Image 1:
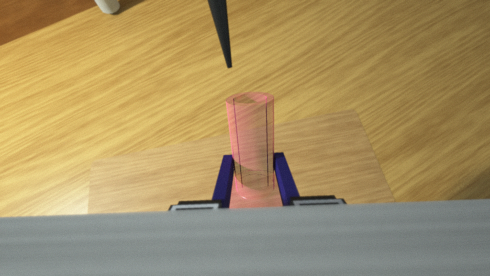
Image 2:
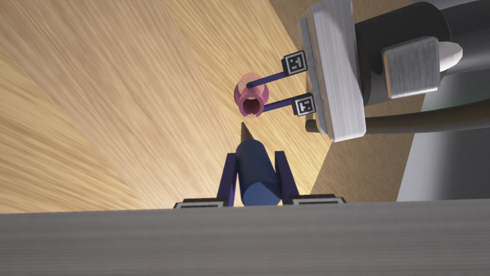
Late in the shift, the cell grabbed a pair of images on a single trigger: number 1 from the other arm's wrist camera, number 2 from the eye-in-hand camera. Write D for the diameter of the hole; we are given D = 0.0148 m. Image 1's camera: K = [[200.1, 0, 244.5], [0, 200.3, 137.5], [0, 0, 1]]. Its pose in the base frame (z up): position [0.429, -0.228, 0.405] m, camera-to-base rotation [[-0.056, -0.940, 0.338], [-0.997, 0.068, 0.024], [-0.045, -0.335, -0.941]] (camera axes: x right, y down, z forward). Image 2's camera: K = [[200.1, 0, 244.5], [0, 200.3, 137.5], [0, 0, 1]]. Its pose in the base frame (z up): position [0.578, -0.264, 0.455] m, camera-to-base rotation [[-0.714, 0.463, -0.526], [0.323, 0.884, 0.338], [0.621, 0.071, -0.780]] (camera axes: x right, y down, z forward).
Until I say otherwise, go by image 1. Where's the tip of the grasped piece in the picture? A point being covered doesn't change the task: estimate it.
(229, 67)
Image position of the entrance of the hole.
(249, 98)
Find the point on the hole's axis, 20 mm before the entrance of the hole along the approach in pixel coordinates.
(246, 48)
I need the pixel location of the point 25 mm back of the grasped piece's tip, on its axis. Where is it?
(217, 2)
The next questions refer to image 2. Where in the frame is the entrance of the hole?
(251, 106)
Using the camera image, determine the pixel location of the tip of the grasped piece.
(242, 123)
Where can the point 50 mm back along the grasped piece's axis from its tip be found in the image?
(250, 153)
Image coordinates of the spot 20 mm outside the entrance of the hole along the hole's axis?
(251, 112)
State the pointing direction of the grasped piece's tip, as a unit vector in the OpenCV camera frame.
[-0.10, -0.40, 0.91]
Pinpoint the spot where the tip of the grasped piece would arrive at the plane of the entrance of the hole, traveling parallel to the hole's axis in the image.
(243, 118)
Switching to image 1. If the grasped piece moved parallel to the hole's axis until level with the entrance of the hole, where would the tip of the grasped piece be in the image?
(232, 93)
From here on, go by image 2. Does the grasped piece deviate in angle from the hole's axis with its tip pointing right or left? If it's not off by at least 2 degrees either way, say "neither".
left
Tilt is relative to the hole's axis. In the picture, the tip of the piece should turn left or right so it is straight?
right
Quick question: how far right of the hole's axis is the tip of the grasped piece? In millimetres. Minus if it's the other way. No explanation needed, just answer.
-6.7
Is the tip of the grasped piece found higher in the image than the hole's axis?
no
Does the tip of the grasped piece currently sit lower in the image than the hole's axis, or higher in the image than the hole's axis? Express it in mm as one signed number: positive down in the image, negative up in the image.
10.9
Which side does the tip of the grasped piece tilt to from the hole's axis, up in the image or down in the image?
up
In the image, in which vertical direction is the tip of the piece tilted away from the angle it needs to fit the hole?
Up
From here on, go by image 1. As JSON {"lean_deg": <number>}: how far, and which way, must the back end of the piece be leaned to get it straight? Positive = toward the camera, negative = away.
{"lean_deg": -6}
